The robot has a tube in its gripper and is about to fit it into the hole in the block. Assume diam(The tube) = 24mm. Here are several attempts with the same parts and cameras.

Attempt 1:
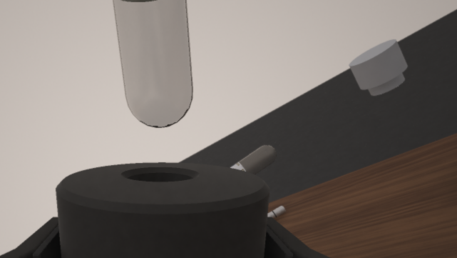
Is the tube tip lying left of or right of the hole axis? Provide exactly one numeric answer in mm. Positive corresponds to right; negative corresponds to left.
1
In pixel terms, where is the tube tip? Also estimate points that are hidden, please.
(162, 127)
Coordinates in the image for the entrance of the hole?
(160, 173)

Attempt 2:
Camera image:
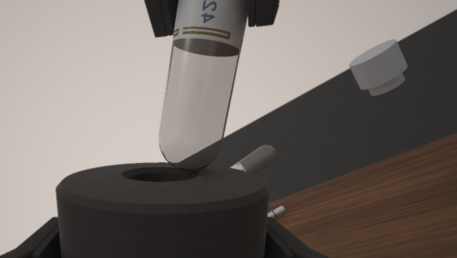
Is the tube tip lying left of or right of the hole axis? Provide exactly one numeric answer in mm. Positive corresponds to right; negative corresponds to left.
9
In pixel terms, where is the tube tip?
(184, 170)
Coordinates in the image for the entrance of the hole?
(160, 173)

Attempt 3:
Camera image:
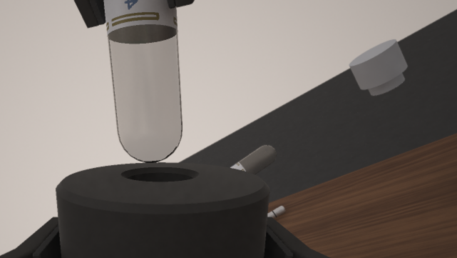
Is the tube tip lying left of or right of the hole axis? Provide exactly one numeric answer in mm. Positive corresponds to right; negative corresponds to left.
-3
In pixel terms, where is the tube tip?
(152, 162)
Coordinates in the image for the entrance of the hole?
(160, 173)

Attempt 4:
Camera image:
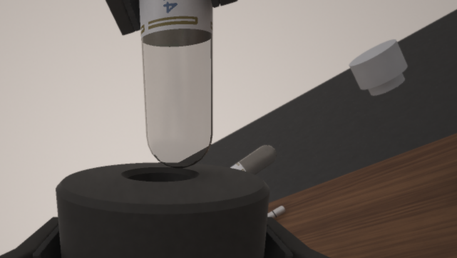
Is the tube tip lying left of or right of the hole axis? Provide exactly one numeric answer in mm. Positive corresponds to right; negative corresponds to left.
7
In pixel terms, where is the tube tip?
(180, 167)
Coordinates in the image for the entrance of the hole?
(160, 173)
